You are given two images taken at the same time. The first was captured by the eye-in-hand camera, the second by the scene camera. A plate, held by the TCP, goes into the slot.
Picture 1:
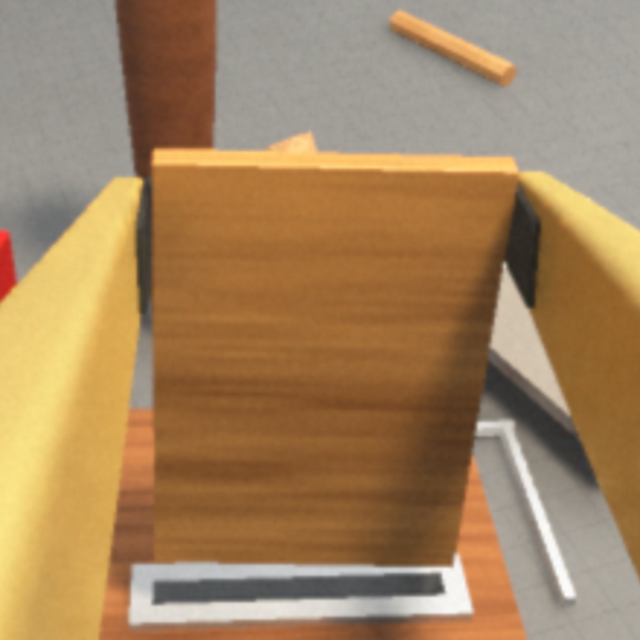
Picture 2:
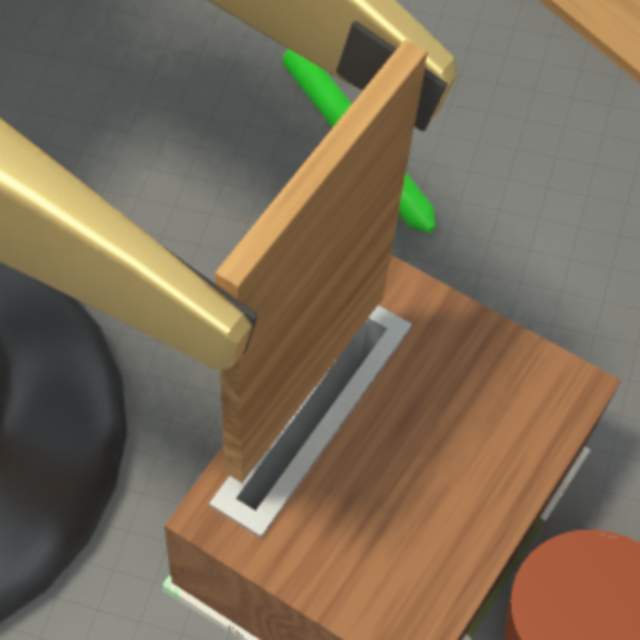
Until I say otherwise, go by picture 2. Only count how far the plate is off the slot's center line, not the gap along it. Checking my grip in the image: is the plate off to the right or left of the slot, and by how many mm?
Left, 2 mm
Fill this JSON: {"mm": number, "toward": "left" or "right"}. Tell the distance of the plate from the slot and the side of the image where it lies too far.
{"mm": 2, "toward": "left"}
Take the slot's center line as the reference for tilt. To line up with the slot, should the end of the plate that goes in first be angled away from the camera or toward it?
toward
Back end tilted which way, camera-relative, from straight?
Toward the camera.
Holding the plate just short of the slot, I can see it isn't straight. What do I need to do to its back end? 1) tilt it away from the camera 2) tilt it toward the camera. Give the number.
1
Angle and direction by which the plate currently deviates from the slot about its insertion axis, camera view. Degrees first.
2° clockwise
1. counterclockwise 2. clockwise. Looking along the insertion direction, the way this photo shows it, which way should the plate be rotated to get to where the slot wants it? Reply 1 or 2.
1
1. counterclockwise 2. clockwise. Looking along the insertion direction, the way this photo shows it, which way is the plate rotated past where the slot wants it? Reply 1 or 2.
2
